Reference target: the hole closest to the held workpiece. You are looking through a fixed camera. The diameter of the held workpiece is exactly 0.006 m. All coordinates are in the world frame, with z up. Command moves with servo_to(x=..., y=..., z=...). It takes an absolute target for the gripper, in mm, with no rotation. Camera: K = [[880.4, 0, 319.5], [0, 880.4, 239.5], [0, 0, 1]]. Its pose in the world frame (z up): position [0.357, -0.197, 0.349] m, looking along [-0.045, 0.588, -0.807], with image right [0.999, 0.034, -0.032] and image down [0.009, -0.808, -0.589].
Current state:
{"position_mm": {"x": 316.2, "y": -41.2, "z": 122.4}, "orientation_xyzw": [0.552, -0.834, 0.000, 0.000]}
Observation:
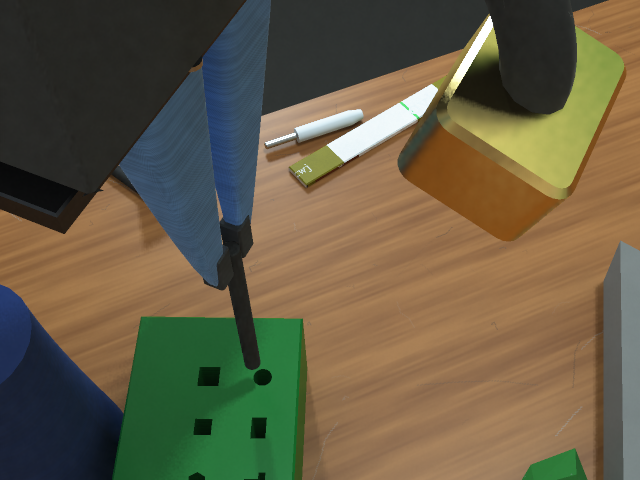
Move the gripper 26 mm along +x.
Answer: servo_to(x=342.2, y=-41.2, z=122.4)
